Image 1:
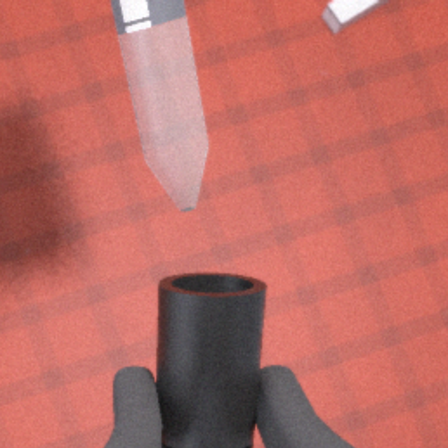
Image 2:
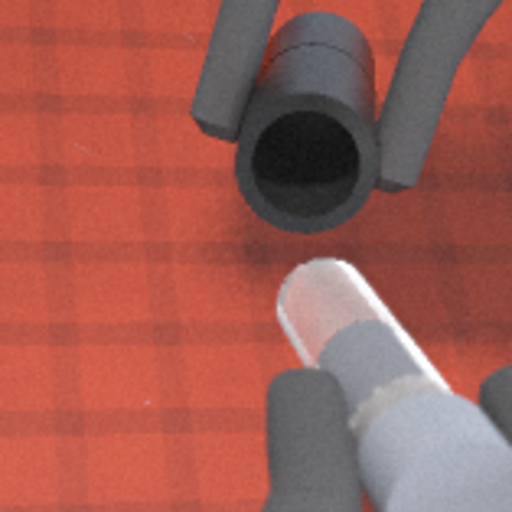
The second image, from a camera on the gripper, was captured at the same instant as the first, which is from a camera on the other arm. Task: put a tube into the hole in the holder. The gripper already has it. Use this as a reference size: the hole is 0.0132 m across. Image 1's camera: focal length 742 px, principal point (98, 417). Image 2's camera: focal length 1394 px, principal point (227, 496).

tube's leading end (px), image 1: (187, 209)
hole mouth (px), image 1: (212, 283)
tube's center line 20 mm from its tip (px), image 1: (163, 83)
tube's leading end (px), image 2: (303, 275)
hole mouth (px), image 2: (305, 165)
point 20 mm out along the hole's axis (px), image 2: (299, 217)
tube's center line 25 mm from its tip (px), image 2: (358, 356)
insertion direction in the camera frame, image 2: [0.09, -0.49, 0.87]
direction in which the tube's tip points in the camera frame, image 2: [-0.18, -0.47, 0.87]
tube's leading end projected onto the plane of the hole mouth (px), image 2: (306, 245)
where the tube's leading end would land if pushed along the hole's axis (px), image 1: (185, 271)

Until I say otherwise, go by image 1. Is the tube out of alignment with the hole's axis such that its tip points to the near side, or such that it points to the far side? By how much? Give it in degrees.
7° to the far side

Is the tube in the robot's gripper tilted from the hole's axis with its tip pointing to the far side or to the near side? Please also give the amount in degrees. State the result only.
7° to the far side

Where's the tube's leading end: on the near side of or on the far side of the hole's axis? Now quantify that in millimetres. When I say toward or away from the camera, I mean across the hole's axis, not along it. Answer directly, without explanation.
9.1 mm to the far side

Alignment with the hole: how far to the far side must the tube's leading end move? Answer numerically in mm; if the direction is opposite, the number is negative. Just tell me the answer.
-9.1

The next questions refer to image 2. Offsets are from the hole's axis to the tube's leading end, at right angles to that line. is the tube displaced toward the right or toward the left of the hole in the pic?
toward the right

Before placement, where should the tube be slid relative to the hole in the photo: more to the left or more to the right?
It should be slid more to the left.

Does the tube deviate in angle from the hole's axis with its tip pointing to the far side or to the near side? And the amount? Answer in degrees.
2° to the far side
